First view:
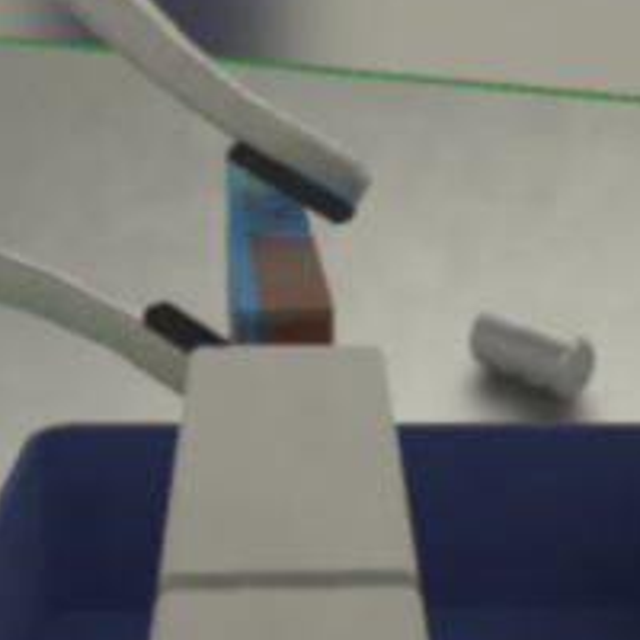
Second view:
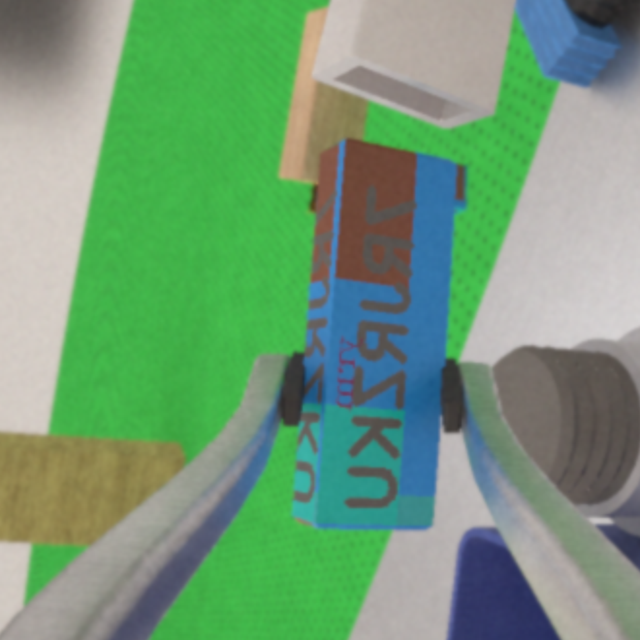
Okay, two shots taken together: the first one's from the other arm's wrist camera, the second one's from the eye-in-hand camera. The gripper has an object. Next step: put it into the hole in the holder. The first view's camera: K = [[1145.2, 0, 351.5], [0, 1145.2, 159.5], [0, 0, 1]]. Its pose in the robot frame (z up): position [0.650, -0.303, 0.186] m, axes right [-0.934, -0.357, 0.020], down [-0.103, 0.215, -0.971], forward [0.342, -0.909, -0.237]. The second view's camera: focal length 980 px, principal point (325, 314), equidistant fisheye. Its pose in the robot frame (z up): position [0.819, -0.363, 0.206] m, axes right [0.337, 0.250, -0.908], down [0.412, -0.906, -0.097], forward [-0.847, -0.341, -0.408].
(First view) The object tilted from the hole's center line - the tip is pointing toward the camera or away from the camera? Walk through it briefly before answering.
Tip at (286, 411)
50 mm back along its center line: (259, 234)
If it were straight, that would be at (285, 186)
The difference has a component of 45.9 px away from the camera
At about 6.99 px/mm, that's 45.9 / 6.99 = 6.6 mm
Its back end leans asin(6.6 / 50) = 8° that way, so its tip points toward the camera
Final answer: Toward

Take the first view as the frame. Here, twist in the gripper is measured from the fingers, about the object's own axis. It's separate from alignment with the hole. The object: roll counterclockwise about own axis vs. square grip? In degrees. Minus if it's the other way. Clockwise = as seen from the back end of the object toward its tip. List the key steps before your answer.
Across its tip, its midline runs from (247, 413) to (325, 409)
Square in the fingers, that would run from (251, 396) to (320, 426)
So it's rolled about 27° clockwise
Final answer: -27

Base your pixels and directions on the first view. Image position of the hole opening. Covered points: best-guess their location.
(286, 481)

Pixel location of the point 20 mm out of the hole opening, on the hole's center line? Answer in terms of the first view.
(285, 349)

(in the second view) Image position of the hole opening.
(402, 94)

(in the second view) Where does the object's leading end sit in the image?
(389, 153)

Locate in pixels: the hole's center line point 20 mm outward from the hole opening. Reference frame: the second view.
(374, 218)

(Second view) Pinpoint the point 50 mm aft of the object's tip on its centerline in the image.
(365, 488)

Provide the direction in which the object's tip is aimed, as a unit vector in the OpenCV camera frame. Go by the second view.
[0.08, -0.99, 0.11]

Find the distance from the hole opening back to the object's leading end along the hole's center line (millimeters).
9.7 mm

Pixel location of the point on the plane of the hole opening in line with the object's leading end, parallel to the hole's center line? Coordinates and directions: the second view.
(402, 94)

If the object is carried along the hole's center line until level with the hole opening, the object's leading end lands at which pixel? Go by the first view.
(286, 481)
